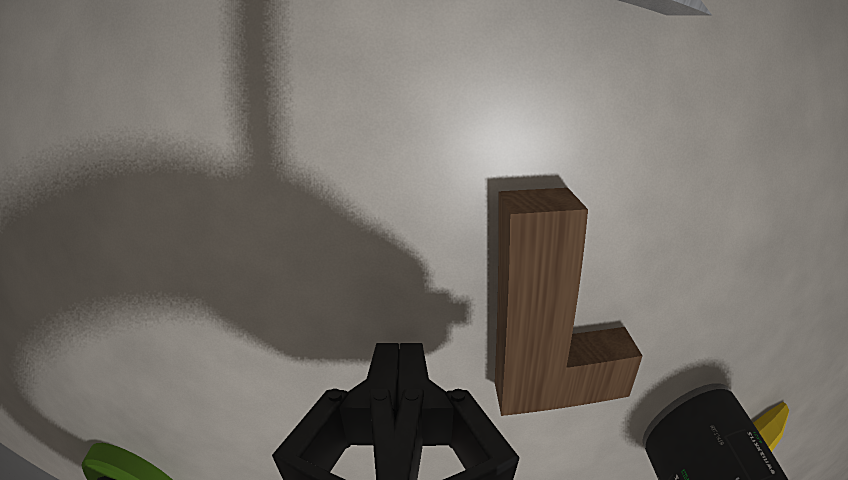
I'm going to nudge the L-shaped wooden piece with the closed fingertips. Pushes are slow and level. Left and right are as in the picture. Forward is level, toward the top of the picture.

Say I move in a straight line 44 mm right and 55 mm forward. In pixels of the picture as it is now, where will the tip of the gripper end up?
(527, 239)

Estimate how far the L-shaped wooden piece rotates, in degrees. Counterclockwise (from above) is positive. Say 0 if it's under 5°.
-17
